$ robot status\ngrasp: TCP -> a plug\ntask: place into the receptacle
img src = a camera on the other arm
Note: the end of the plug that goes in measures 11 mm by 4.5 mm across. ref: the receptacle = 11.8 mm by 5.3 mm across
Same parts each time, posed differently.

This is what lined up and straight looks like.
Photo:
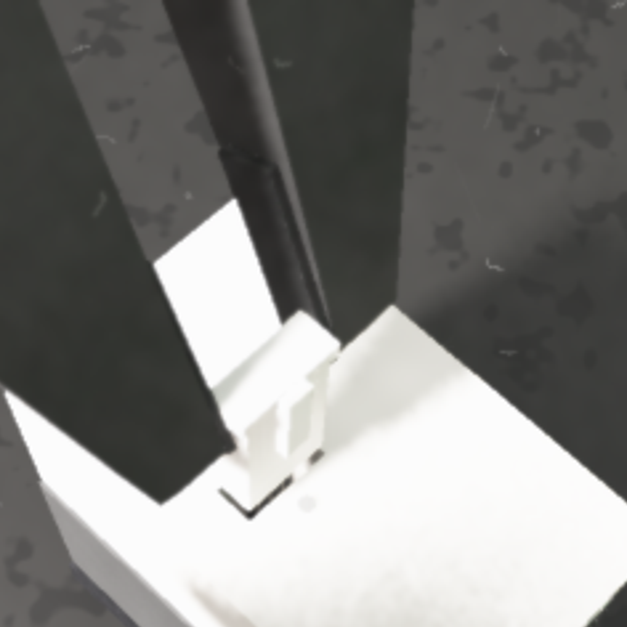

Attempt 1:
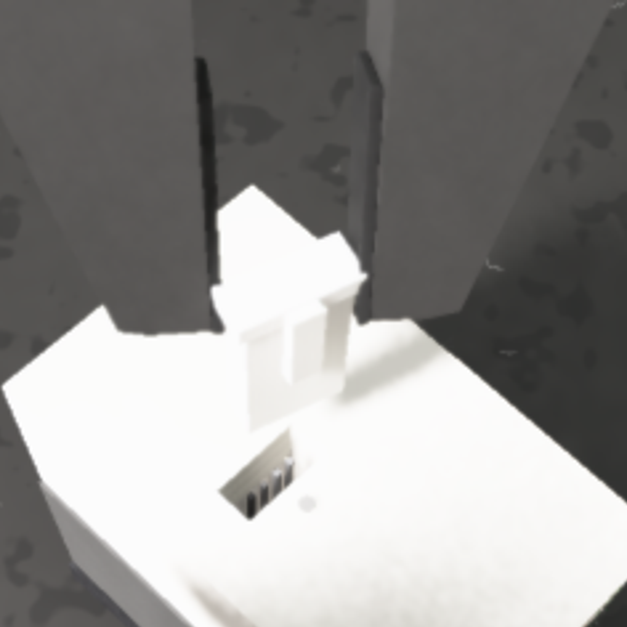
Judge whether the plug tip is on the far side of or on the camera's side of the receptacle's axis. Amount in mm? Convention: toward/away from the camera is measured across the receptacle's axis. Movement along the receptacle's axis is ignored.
Far side, 4.5 mm
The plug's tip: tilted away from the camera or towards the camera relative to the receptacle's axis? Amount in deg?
0 deg
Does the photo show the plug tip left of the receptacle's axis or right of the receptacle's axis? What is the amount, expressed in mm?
Right, 1.3 mm
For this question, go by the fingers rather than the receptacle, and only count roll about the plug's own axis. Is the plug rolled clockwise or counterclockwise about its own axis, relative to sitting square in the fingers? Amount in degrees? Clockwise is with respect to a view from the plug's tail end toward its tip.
Counterclockwise, 22 deg
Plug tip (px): (285, 396)
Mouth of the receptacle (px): (270, 472)

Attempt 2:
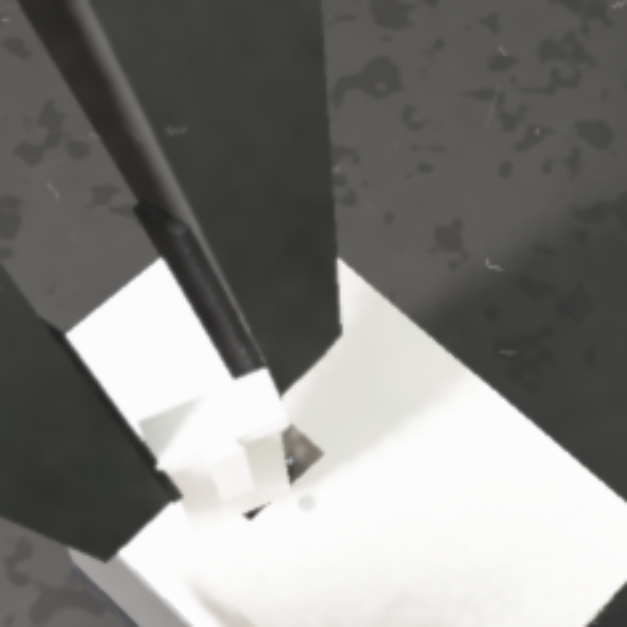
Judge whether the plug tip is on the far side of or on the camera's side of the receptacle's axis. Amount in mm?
Camera's side, 3.8 mm
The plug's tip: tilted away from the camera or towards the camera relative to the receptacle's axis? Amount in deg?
Away, 4 deg
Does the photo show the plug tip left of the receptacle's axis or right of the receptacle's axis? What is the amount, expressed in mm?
Left, 3.9 mm
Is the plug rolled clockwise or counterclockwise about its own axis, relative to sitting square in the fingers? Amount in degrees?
Clockwise, 23 deg
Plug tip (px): (234, 495)
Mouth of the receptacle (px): (270, 472)

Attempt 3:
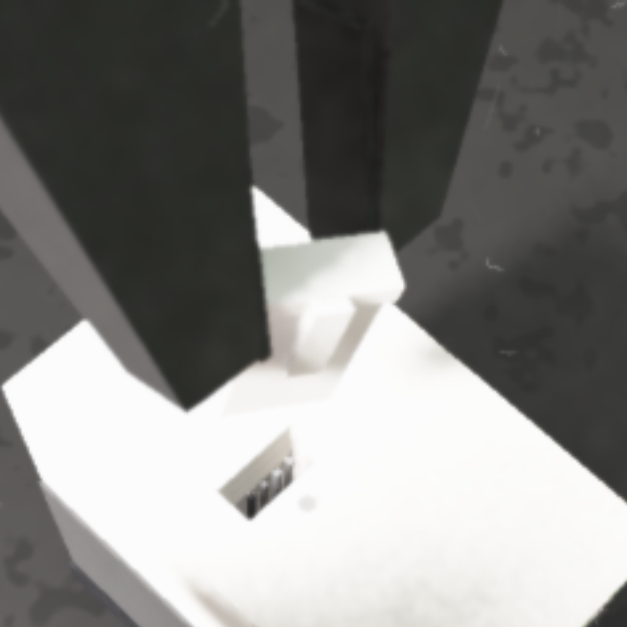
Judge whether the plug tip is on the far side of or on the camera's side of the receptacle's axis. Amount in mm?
Far side, 0.1 mm
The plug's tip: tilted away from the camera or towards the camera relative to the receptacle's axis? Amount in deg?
Away, 1 deg
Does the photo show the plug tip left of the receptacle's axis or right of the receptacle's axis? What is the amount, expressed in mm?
Left, 0.3 mm
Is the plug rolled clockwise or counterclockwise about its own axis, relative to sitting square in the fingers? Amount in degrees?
Clockwise, 28 deg
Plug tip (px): (268, 388)
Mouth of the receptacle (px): (270, 472)

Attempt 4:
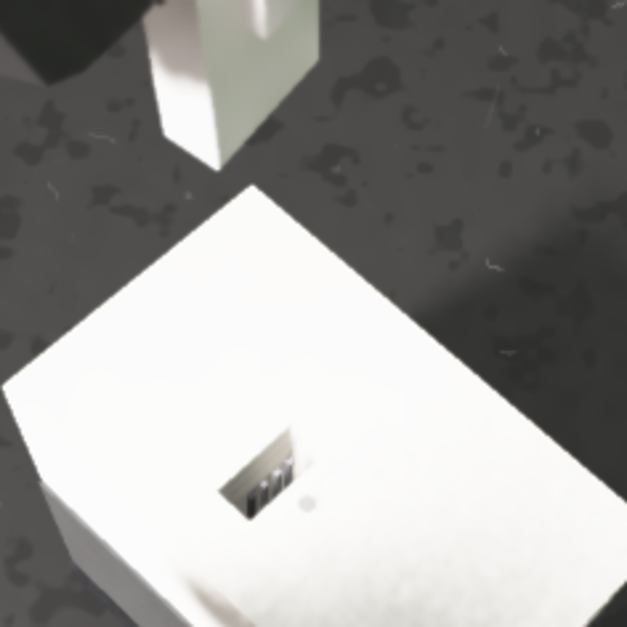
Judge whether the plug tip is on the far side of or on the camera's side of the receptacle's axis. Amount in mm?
Far side, 3.3 mm
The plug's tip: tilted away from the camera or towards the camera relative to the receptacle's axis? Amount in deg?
Away, 3 deg
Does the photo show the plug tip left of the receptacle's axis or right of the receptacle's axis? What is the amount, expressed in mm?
Left, 2.1 mm
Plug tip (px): (243, 99)
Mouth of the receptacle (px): (270, 472)

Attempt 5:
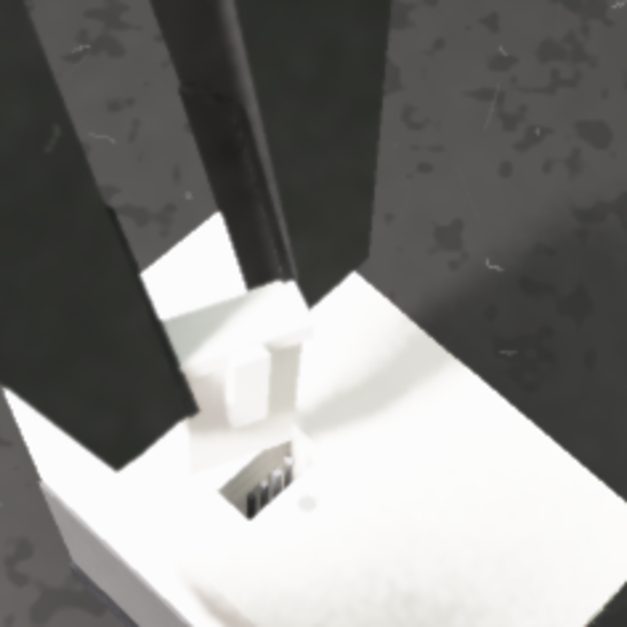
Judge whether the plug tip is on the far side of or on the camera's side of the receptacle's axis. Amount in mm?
Camera's side, 1.1 mm
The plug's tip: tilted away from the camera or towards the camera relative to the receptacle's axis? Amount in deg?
Towards, 2 deg
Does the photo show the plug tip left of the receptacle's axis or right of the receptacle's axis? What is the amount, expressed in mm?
Left, 3.8 mm
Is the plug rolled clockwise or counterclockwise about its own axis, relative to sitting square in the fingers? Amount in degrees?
Clockwise, 22 deg
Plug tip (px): (233, 440)
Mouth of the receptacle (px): (270, 472)

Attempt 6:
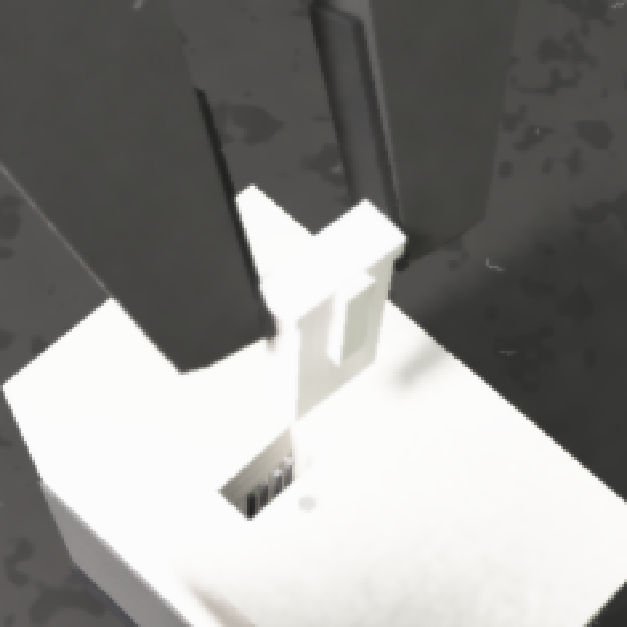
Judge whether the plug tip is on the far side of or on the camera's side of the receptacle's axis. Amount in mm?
Far side, 5.2 mm
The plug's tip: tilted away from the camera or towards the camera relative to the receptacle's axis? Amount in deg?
0 deg
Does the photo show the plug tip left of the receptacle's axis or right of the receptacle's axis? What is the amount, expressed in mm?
Right, 4.7 mm
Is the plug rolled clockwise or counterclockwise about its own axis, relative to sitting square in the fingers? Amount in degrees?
Counterclockwise, 10 deg
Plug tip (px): (320, 379)
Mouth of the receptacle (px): (270, 472)

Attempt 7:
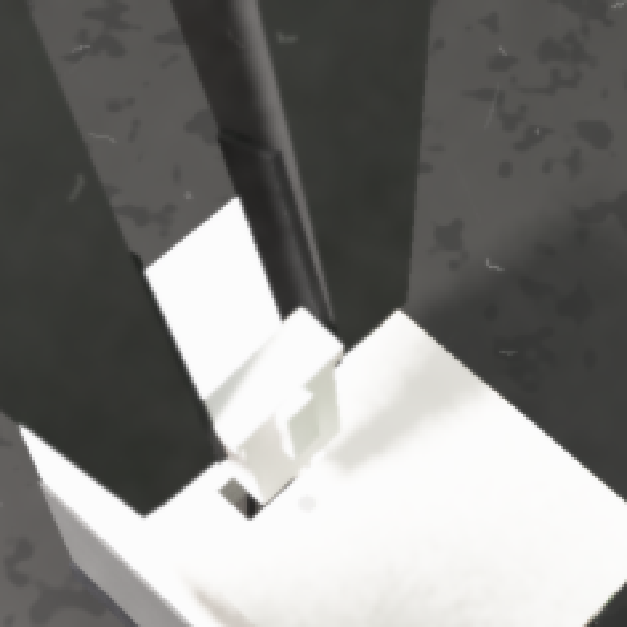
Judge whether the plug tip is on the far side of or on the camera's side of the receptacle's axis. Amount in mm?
Camera's side, 2.0 mm
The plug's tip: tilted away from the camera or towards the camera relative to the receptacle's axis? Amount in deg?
Away, 8 deg
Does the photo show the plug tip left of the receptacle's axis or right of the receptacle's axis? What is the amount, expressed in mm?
Right, 1.7 mm
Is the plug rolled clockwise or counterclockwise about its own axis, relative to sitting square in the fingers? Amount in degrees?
0 deg
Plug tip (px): (287, 453)
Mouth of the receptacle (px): (270, 472)
